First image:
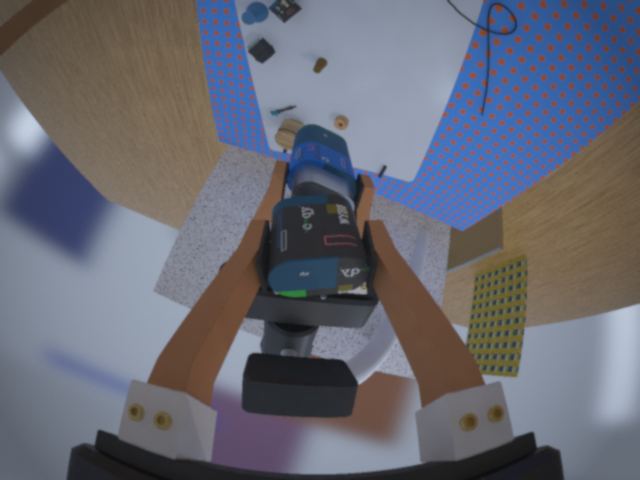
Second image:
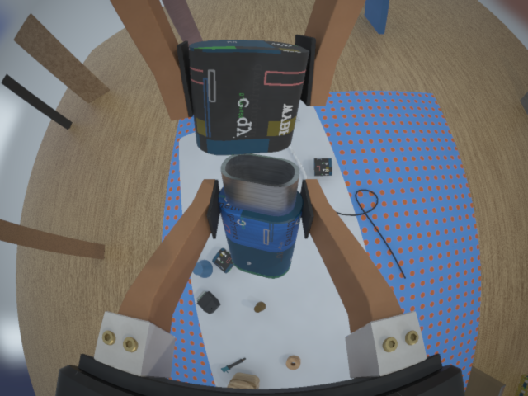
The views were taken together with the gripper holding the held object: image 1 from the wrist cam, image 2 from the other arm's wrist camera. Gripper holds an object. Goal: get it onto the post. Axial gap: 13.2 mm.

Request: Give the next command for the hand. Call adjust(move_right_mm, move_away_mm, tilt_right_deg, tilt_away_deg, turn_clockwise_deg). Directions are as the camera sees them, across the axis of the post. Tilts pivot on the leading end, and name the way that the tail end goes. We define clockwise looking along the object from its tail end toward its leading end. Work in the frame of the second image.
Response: adjust(5.4, -2.4, -5, 2, 29)
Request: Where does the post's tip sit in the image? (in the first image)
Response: [322, 203]
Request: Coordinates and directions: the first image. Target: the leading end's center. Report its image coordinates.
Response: [312, 214]
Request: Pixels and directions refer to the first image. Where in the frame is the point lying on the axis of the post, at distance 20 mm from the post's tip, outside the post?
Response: [323, 230]
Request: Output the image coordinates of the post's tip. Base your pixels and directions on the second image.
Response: [259, 168]
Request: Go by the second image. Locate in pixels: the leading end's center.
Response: [244, 137]
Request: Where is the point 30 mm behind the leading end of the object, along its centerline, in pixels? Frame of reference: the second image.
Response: [249, 58]
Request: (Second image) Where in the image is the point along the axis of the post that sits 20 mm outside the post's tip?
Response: [258, 123]
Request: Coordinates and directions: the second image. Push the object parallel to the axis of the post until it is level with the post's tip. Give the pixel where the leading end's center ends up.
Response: [246, 165]
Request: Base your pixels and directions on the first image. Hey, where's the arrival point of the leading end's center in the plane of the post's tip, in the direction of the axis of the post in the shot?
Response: [312, 198]
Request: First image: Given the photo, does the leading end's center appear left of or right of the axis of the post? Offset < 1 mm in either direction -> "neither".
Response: Left
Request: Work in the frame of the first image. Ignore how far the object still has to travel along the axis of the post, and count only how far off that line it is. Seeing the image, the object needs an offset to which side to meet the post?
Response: The right
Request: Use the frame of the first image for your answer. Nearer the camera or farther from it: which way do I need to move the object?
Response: Farther from it.
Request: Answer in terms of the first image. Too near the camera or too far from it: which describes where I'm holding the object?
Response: Too near the camera.
